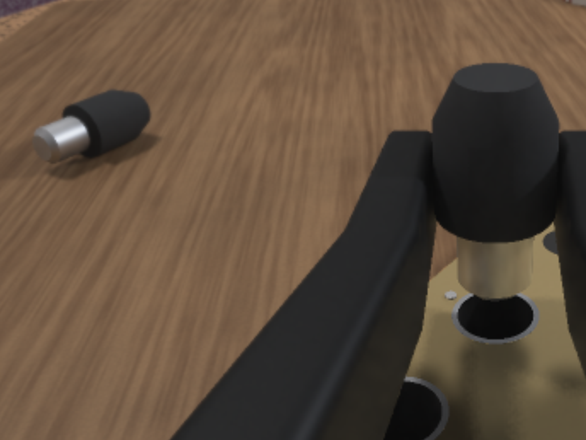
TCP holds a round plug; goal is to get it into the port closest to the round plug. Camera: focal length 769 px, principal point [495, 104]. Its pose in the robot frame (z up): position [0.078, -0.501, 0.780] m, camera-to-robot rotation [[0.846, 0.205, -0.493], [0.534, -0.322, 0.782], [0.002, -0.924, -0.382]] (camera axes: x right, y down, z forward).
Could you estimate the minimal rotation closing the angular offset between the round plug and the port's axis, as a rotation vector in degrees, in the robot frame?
[0, 0, 0]
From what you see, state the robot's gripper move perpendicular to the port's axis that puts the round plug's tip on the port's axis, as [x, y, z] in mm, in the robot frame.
[-0.3, 0.7, 0.0]
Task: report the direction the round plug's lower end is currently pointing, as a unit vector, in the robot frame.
[0.00, 0.00, -1.00]
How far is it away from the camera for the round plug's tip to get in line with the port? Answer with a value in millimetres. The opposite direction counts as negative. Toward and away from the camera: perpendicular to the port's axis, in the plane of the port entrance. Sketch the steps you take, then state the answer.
Lower end at [494, 284], port at [495, 314]
Gap along the axis ≈ 6.5 mm
Pushed straight in, it lands at [494, 317]
Its miss has a component of 2.7 px closer to the camera
Scale that way ≈ 3.8 px/mm
Offset = 2.7 / 3.8 = 0.7 mm
Answer: 0.7
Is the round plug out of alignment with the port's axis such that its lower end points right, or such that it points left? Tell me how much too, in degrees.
0 degrees
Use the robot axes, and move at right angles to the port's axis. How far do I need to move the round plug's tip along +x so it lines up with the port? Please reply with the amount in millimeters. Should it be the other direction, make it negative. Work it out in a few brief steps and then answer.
Move right ≈ 0.1 mm, along [0.85, 0.53, 0.00]
Move farther from the camera ≈ 0.7 mm, along [-0.53, 0.85, 0.00]
x: 0.1 × 0.85 + 0.7 × -0.53 = -0.3 mm
Answer: -0.3
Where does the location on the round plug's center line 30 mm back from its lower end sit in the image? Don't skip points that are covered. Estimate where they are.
[495, 116]
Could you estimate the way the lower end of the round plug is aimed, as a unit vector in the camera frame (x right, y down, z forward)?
[0.00, 0.92, 0.38]
